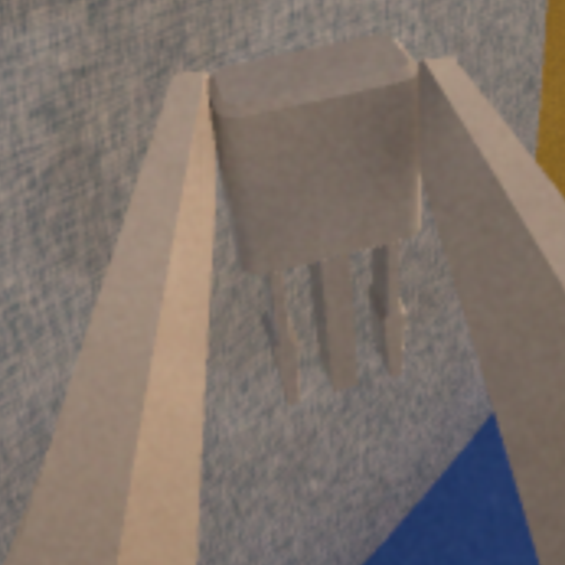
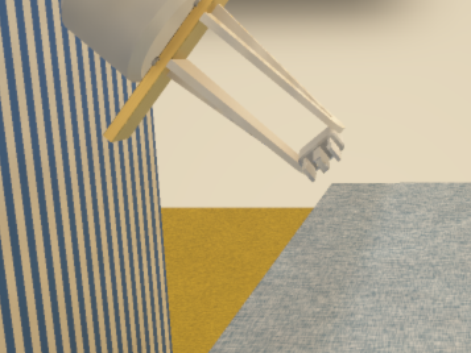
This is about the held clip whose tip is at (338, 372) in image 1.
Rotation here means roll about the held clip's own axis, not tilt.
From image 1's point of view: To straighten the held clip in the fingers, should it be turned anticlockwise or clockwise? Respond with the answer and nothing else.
clockwise
